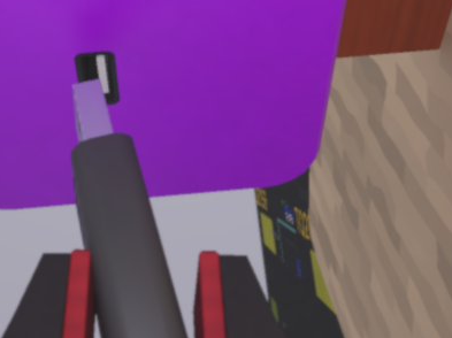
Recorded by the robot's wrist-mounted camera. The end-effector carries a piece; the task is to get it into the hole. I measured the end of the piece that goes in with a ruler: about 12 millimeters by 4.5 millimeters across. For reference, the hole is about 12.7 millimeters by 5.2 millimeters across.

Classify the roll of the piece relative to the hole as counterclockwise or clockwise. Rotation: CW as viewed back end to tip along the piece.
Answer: clockwise

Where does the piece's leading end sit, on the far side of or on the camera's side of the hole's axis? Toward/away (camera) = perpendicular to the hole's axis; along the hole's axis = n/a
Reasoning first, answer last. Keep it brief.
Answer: Tip at (87, 103), hole at (97, 79)
Gap along the axis ≈ 8.3 mm
Pushed straight in, it lands at (88, 64)
Its miss has a component of 15.9 px towards the camera
Scale that way ≈ 3.78 px/mm
Offset = 15.9 / 3.78 = 4.2 mm
=> camera's side

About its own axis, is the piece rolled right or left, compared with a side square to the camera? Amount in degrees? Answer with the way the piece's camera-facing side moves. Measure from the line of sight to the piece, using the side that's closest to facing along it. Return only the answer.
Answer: right, 5 degrees
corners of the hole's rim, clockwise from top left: (79, 56), (109, 54), (115, 101), (86, 103)
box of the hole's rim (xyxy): [79, 54, 115, 103]
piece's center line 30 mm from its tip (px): (131, 297)
